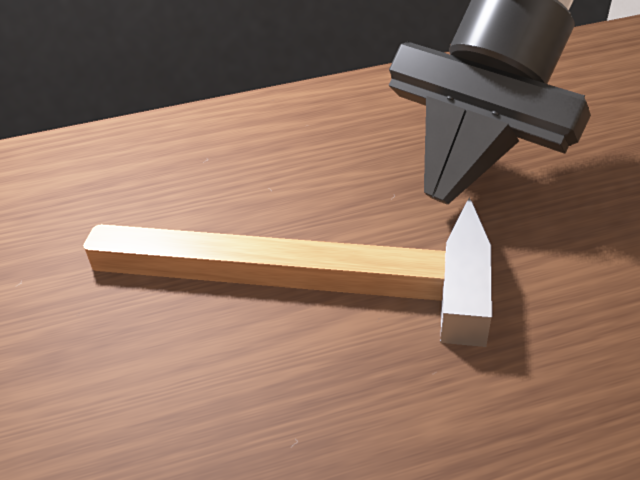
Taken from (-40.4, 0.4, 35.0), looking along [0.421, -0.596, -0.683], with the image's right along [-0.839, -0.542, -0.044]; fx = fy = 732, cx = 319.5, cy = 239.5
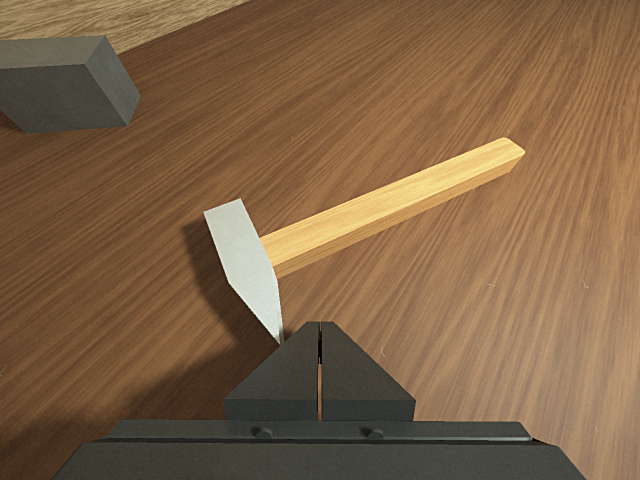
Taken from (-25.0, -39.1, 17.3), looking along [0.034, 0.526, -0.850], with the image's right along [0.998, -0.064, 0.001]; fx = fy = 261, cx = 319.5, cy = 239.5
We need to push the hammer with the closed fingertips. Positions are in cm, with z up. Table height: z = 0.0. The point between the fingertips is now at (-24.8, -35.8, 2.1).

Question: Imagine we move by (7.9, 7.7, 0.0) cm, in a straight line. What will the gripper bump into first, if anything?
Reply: Nothing

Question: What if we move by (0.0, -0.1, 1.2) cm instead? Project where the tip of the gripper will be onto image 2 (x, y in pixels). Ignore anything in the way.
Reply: (320, 328)

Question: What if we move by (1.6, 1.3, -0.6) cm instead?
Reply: (344, 310)
